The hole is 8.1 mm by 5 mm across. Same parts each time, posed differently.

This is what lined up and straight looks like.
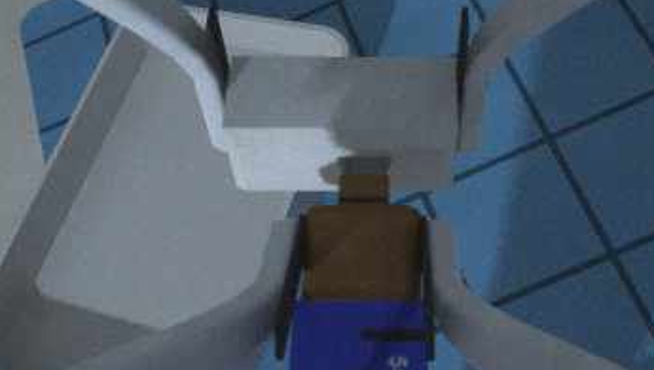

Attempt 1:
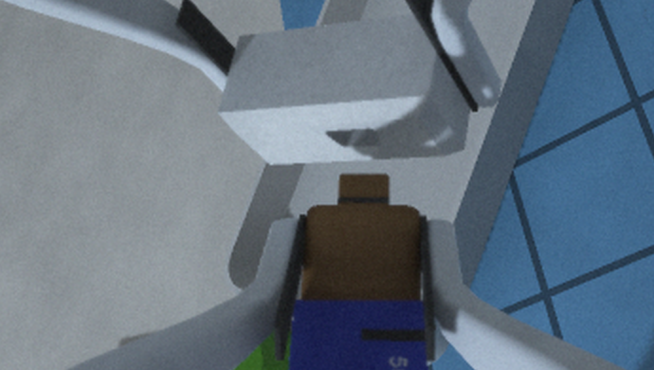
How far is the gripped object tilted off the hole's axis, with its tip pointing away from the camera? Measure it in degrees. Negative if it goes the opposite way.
11
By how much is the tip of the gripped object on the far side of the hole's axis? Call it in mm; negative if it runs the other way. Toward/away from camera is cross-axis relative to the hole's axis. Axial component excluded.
3.7
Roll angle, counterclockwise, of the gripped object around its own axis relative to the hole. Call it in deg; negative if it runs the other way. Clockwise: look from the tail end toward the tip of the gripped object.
-22
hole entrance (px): (355, 138)
